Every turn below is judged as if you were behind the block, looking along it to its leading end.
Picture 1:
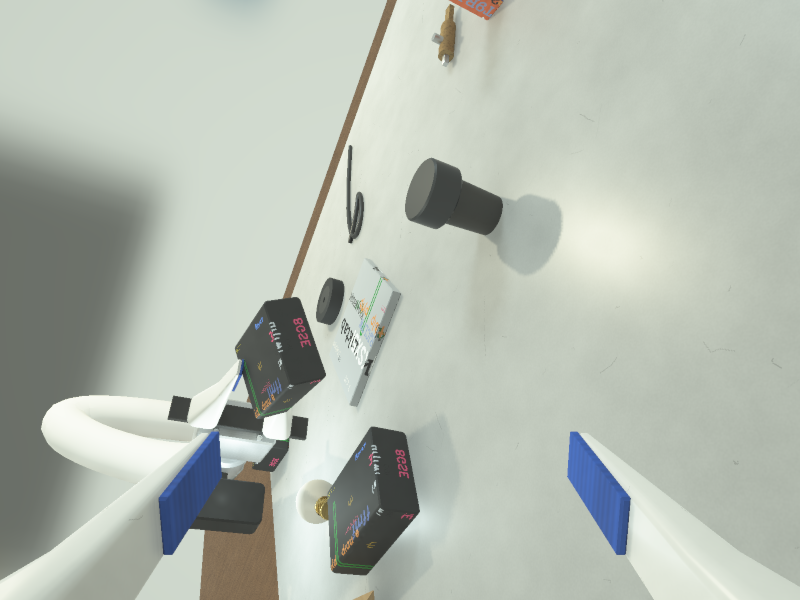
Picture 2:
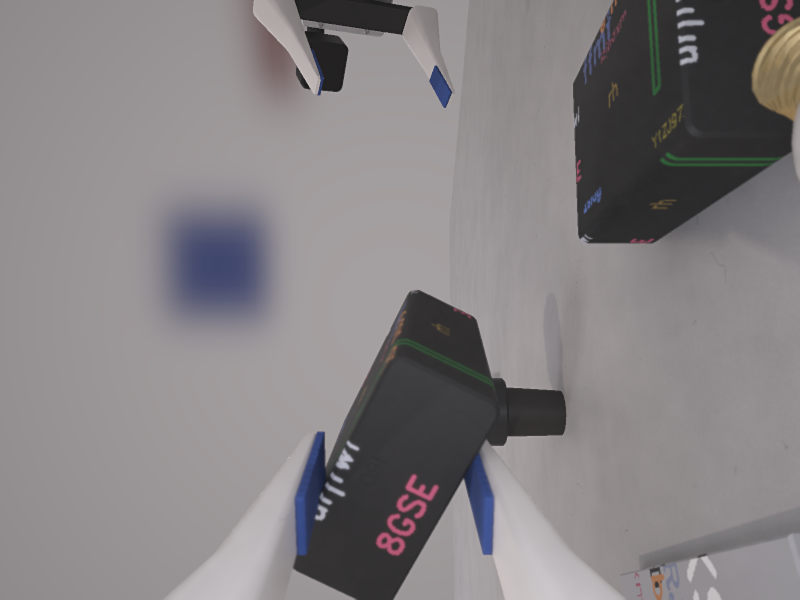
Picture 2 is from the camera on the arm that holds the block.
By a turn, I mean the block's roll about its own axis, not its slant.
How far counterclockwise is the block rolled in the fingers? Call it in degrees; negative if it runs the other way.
-26

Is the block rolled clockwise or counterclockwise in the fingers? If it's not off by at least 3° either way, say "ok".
clockwise

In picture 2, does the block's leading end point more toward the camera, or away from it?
away
